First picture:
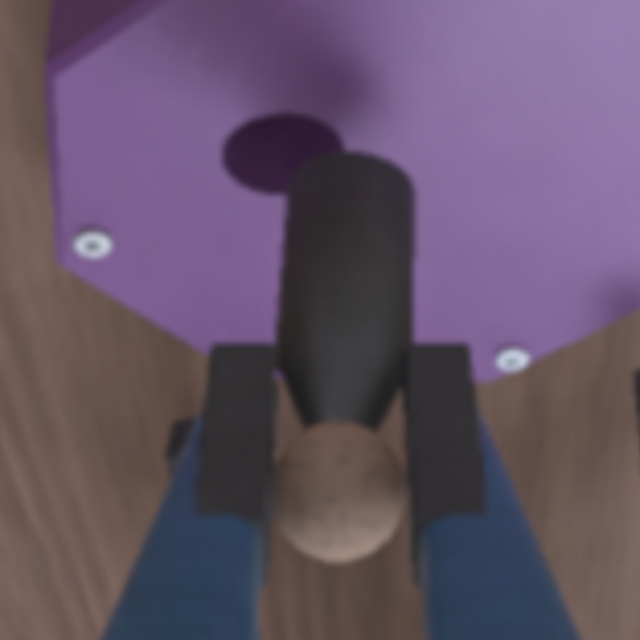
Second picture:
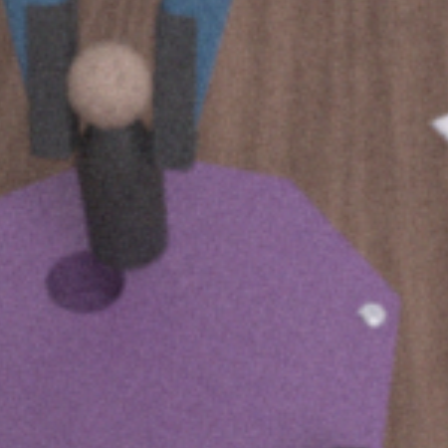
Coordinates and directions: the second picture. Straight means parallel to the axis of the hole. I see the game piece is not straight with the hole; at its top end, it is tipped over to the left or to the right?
It is tipped to the left.
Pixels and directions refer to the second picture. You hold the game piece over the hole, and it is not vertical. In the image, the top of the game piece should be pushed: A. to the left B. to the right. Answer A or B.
B
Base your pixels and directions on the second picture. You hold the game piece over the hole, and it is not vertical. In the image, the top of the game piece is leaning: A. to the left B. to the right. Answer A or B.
A
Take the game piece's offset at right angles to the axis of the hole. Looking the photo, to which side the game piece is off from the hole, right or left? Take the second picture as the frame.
Right
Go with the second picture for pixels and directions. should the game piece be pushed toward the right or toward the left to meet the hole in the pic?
toward the left
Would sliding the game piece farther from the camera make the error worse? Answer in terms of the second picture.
Yes
